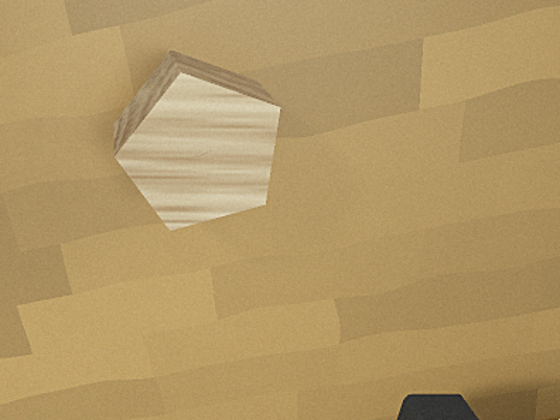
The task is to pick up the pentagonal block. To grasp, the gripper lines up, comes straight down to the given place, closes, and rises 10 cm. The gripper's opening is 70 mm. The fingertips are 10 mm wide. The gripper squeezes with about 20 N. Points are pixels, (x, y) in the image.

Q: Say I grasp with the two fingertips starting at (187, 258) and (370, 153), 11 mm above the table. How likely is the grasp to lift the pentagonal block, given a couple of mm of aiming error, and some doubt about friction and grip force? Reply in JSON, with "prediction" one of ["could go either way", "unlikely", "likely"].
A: {"prediction": "unlikely"}
